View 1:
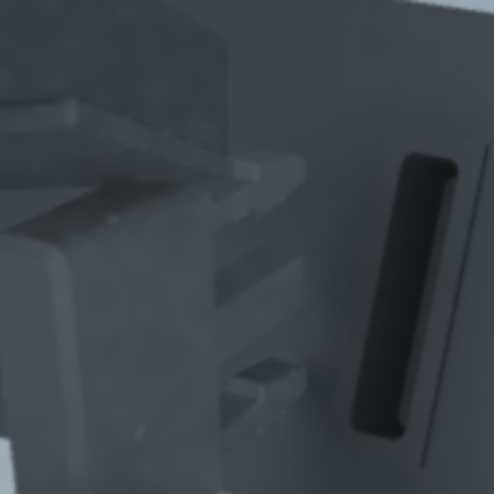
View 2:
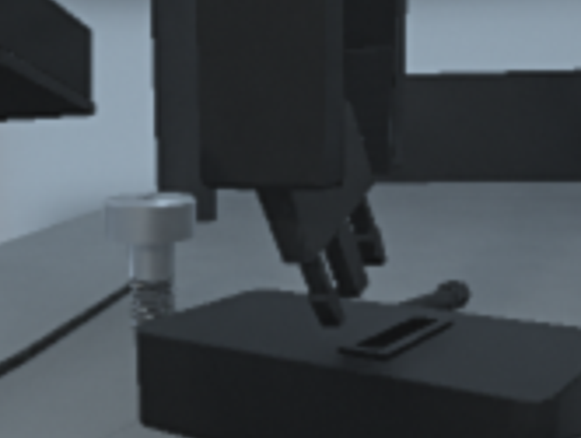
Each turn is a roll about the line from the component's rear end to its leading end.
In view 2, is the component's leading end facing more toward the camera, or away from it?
Away
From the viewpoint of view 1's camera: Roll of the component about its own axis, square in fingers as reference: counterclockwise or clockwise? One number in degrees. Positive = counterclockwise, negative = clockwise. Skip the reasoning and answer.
-14
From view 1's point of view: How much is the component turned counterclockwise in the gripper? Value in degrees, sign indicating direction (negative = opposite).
-14
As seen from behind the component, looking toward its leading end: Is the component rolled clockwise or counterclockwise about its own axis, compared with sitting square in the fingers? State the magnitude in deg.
14 degrees clockwise
